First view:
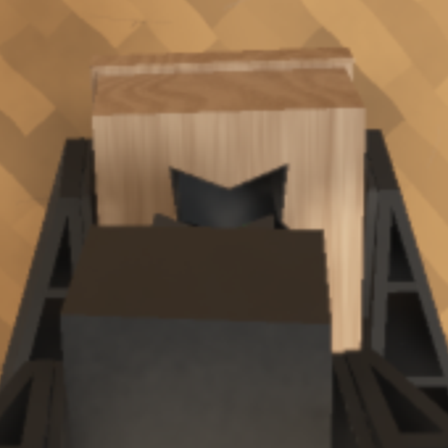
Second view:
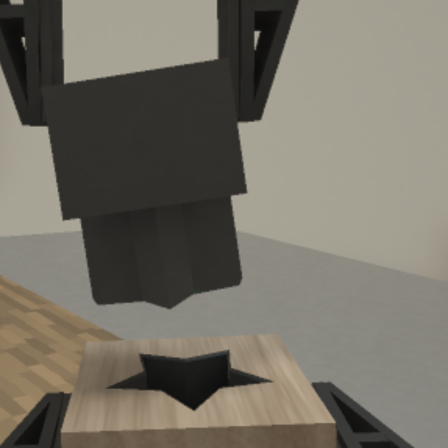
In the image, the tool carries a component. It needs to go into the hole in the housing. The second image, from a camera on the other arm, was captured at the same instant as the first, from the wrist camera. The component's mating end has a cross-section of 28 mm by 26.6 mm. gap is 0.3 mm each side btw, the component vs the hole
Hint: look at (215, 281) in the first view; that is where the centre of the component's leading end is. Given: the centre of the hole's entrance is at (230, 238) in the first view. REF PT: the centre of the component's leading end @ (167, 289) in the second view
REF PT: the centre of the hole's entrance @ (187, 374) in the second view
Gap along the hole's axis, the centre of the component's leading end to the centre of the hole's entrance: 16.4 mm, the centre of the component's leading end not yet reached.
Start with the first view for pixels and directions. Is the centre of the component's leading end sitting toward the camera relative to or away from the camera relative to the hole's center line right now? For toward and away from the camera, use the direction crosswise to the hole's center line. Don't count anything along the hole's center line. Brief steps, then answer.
The first view: leading end at (215, 281), hole at (230, 238)
The second view: leading end at (167, 289), hole at (187, 374)
Let g be the gap along the axis, d the offset away from the first view's camera, and s the offset to the right in the first view
s ≈ -2.9 mm
In the first view it looks 6.2 mm out along the axis: 0.47 g + 0.88 d + 0.02 s = 6.2
In the second view it looks 15.7 mm out along the axis: 0.93 g - 0.36 d + 0.04 s = 15.7
Solving: g = 16.4 mm, d = -1.6 mm
Answer: toward

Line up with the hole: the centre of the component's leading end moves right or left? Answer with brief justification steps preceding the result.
Leading end at (215, 281), hole at (230, 238)
Gap along the axis ≈ 16.4 mm
Pushed straight in, it lands at (211, 230)
Its miss has a component of 17.9 px left
Scale that way ≈ 6.09 px/mm
Offset = 17.9 / 6.09 = 2.9 mm
Answer: right

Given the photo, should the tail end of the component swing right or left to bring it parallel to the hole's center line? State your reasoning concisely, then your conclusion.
Leading end at (215, 281)
30 mm back along its center line: (203, 405)
If it were straight, that would be at (226, 405)
The difference has a component of 23.4 px left
At about 8.05 px/mm, that's 23.4 / 8.05 = 2.9 mm
Its tail end leans asin(2.9 / 30) = 6° that way, so its leading end points right
Answer: right
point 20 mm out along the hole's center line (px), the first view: (237, 302)
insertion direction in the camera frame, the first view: [0.06, -0.31, 0.95]
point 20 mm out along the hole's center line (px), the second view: (182, 272)
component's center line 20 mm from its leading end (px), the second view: (152, 187)
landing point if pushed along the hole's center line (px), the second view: (171, 372)

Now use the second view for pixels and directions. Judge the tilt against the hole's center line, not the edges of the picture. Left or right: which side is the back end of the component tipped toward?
Left

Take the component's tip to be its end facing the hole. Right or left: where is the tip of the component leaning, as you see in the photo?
right

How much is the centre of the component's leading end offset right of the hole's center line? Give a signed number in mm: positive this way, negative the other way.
-3.1

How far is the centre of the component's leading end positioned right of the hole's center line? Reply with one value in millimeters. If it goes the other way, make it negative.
-3.1
